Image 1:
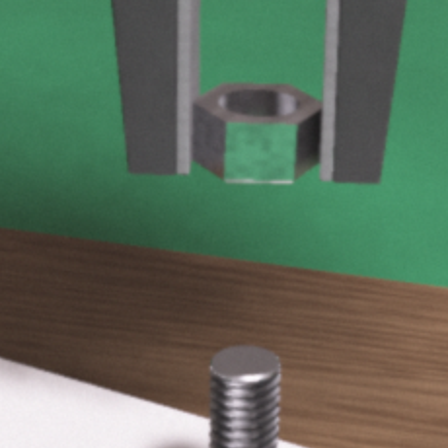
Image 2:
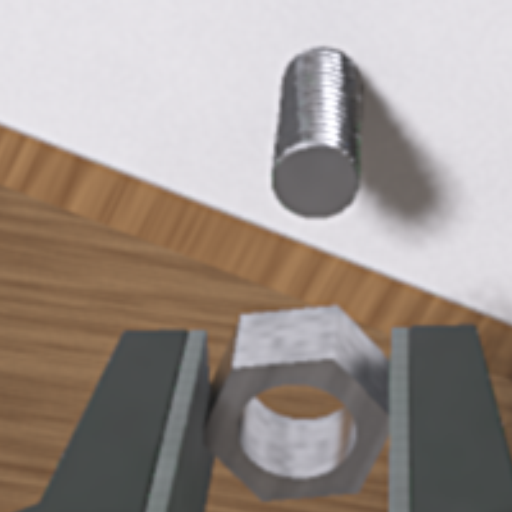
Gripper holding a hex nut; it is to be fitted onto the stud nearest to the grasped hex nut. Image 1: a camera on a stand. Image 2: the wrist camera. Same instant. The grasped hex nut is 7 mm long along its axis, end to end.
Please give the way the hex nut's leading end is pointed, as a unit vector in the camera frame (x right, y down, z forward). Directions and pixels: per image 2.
[0.01, -0.50, 0.86]
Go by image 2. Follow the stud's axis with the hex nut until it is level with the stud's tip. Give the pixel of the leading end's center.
[313, 231]
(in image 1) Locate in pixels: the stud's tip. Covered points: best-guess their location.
[245, 361]
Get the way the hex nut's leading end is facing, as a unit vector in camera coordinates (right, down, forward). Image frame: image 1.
[-0.08, 0.96, 0.27]
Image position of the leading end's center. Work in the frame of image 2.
[303, 375]
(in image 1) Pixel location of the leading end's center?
[256, 161]
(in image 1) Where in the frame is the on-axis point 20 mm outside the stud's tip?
[249, 194]
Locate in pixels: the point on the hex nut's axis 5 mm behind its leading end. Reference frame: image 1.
[258, 118]
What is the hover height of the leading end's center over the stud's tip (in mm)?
21.8 mm
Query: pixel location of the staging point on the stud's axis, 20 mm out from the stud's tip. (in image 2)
[305, 309]
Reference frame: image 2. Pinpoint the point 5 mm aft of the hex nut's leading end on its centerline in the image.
[298, 416]
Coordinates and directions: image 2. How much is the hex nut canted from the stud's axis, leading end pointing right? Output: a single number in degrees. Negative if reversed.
1
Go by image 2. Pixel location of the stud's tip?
[315, 182]
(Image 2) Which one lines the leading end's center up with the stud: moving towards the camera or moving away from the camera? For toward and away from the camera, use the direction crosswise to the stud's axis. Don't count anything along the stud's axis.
Towards
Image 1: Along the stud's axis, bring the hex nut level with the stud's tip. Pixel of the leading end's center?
[251, 340]
